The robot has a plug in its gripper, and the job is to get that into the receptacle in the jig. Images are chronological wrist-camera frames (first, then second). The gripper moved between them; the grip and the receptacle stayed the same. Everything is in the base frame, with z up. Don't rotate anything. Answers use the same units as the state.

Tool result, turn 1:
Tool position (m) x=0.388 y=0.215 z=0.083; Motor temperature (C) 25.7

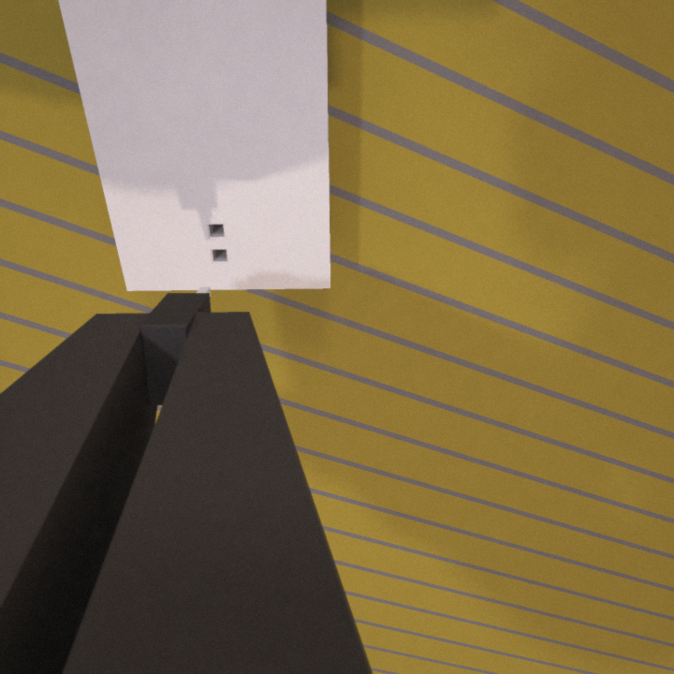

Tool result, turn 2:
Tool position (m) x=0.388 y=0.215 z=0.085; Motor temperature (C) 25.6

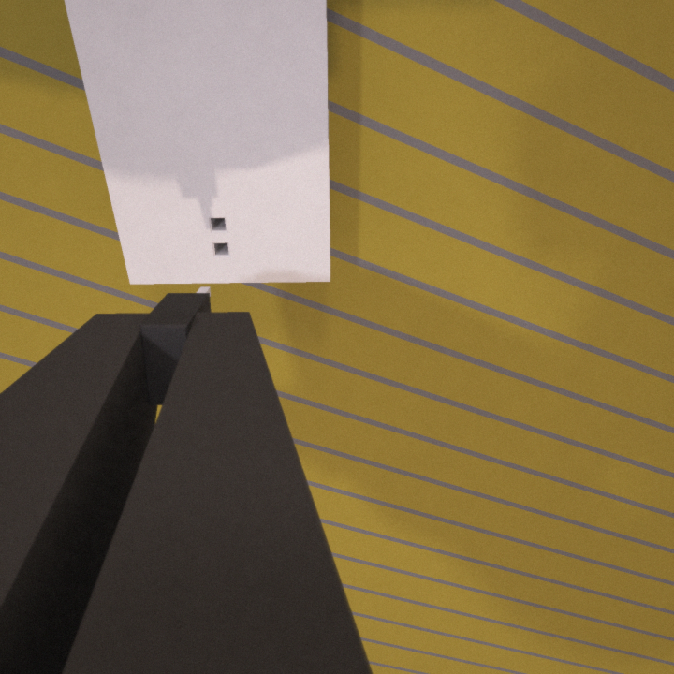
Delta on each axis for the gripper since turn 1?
x=0.000 y=0.000 z=0.002

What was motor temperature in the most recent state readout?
25.6 C

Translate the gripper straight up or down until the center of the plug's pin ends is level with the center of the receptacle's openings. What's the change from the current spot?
x=0.000 y=0.000 z=-0.018

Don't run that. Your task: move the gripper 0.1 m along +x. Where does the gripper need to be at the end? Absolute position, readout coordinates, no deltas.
x=0.488 y=0.215 z=0.085
